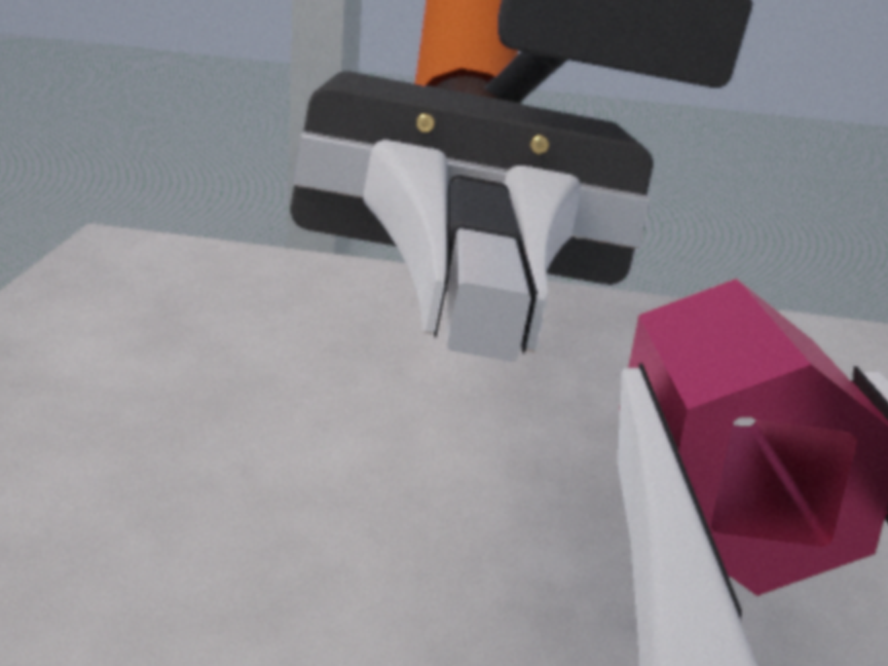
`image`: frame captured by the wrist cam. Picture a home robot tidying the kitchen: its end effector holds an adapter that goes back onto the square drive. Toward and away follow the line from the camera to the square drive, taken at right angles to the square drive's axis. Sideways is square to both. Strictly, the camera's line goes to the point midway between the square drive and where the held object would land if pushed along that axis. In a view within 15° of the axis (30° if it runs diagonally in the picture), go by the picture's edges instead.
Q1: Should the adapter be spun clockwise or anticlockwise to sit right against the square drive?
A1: clockwise
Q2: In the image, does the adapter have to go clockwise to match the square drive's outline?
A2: Yes.
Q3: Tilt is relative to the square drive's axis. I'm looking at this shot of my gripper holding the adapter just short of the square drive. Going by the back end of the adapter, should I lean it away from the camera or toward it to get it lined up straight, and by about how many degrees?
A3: Toward the camera, 2.3°
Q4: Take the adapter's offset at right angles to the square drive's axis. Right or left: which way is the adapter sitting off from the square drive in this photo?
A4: right
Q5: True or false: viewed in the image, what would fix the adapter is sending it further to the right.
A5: False
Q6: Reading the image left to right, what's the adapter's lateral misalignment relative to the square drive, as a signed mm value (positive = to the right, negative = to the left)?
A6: +28.9 mm
